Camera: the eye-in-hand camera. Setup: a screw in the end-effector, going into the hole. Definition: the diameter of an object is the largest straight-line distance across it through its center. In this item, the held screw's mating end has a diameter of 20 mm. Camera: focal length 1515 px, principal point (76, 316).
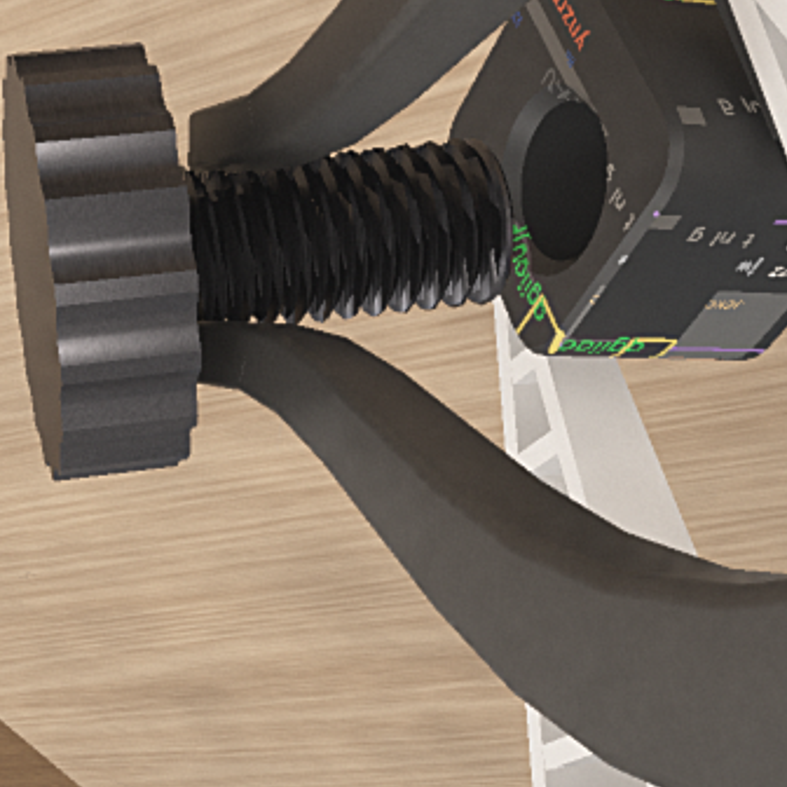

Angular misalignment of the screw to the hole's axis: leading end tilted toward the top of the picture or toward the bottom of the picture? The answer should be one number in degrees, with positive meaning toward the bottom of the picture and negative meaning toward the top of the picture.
-9

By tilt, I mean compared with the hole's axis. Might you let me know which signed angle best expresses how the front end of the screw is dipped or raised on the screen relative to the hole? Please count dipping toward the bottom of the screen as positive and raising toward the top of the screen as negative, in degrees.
-9°

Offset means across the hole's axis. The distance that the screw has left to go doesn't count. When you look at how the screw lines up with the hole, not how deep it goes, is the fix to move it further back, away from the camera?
Yes

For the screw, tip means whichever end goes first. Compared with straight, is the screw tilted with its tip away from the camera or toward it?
It's tilted with its tip toward the camera.

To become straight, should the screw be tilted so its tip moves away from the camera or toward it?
It should be tilted so its tip moves away from the camera.

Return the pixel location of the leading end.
(482, 220)

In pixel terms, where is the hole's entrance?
(550, 180)

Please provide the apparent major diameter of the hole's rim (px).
161

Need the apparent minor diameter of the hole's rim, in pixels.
89

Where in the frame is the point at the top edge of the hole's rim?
(557, 99)

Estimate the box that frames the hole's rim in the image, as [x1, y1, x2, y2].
[507, 99, 598, 260]

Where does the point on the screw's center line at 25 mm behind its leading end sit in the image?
(273, 242)

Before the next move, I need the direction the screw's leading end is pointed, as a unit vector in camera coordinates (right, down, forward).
[0.99, -0.11, 0.12]

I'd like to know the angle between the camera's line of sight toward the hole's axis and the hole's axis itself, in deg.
58

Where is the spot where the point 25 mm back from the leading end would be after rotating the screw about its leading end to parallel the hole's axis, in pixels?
(282, 210)

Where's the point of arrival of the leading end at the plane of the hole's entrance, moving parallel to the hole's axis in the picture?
(611, 227)

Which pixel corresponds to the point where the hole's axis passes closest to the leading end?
(428, 173)
